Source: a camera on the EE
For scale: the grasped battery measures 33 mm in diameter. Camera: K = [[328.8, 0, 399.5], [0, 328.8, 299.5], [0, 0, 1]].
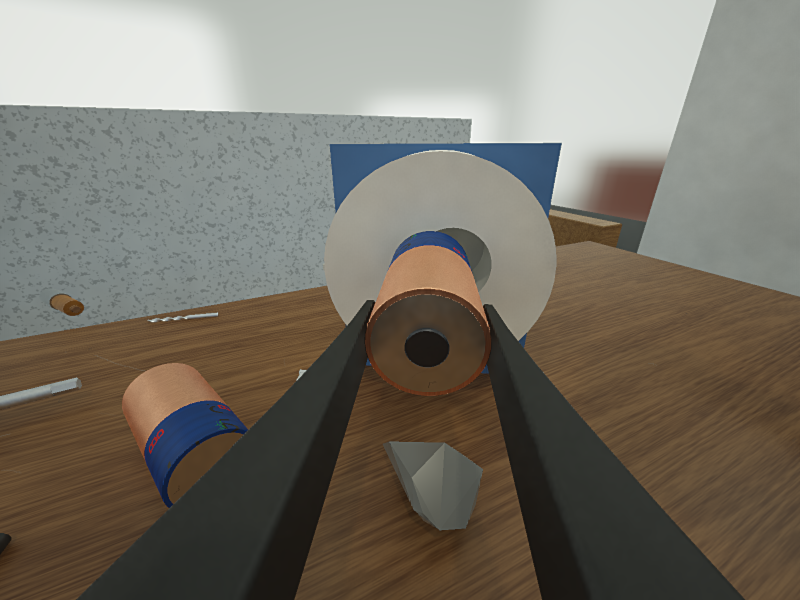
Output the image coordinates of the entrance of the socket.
x=451, y=266

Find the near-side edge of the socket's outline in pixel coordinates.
x=452, y=227

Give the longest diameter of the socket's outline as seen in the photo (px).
79

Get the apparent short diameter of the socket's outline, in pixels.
74

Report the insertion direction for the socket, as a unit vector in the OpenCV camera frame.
[0.12, -0.42, 0.90]

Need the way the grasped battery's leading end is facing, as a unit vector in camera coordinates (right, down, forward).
[0.09, -0.42, 0.90]

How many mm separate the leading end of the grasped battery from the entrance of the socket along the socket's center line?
1.3 mm

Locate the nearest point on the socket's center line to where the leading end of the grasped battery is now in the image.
x=451, y=267

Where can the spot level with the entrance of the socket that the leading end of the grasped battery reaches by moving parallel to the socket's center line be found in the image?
x=429, y=268

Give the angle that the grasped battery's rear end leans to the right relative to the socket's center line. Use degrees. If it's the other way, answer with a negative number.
1

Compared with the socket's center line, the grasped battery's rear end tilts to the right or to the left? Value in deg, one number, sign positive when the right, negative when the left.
1

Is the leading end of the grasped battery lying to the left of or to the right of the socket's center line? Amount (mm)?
9.1 mm left

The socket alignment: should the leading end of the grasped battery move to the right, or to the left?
Right

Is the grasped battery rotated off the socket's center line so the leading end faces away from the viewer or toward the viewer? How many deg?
1° away
